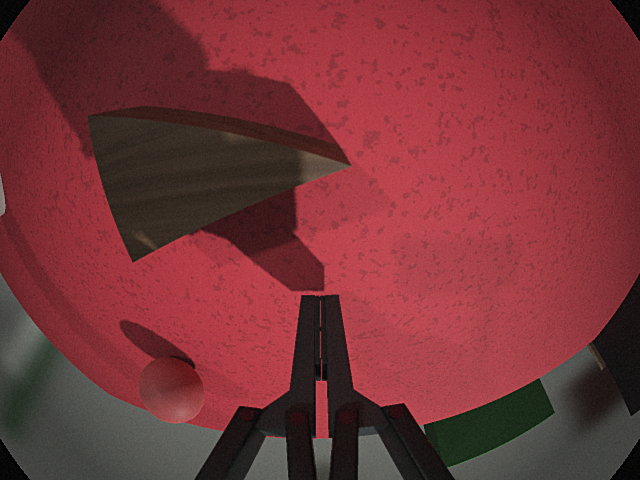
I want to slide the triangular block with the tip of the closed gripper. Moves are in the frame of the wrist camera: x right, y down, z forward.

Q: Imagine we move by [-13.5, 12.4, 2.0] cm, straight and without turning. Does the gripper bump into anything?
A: Yes
